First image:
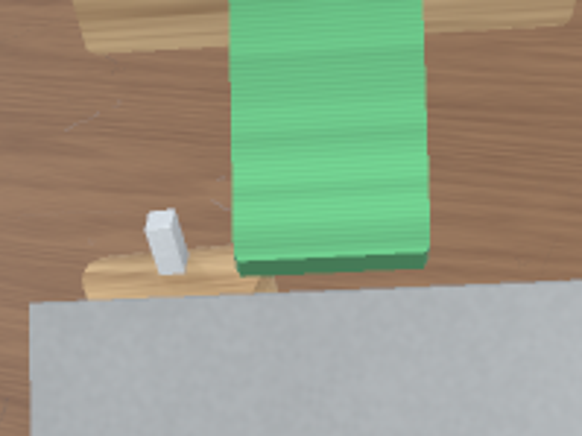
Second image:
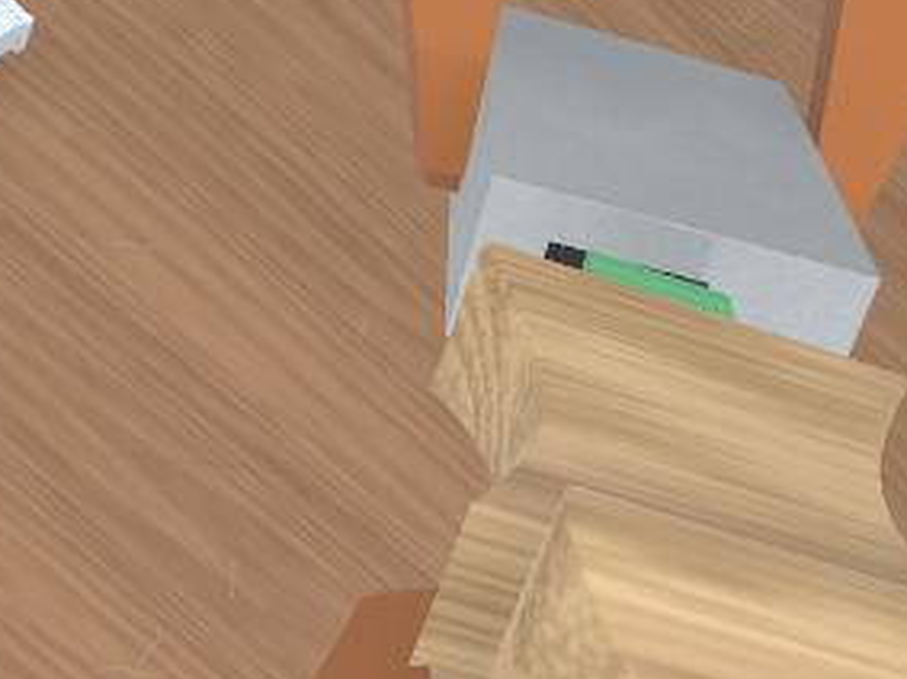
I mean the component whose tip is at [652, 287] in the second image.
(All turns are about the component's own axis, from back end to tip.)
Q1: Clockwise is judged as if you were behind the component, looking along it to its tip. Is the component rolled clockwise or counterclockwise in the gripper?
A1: clockwise
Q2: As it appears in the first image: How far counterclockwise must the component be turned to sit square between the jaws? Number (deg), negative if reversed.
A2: -24
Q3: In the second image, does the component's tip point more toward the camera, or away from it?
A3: away
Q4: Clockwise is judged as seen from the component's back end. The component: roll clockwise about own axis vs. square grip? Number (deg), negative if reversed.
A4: 24
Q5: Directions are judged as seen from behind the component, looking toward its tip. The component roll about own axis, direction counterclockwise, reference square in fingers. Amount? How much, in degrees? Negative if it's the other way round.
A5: -24
